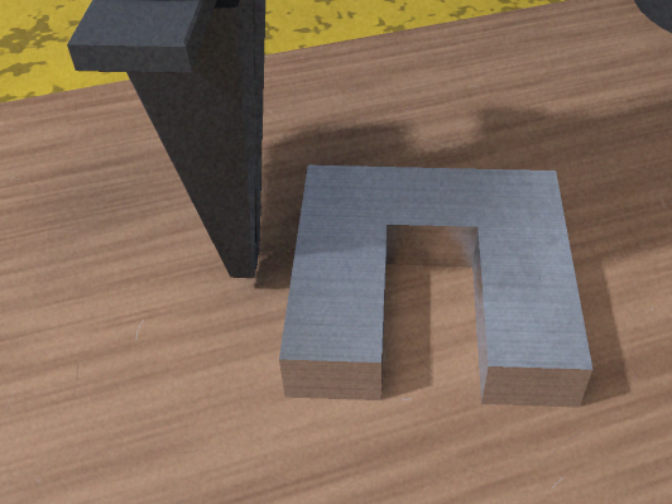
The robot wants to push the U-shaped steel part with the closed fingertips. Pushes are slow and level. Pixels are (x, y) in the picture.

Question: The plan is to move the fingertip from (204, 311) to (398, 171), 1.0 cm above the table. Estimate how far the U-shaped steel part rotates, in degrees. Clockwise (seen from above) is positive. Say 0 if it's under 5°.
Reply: 30
